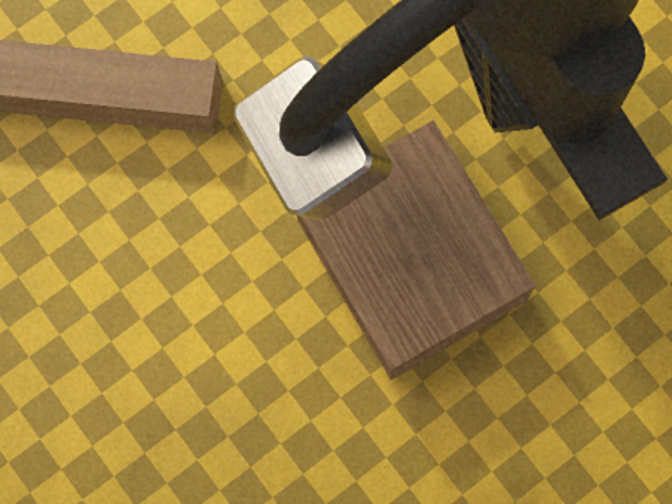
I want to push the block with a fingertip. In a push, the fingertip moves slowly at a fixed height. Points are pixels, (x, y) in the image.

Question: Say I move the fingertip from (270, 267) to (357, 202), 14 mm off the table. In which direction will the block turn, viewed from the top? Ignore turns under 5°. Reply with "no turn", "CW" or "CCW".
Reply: CW
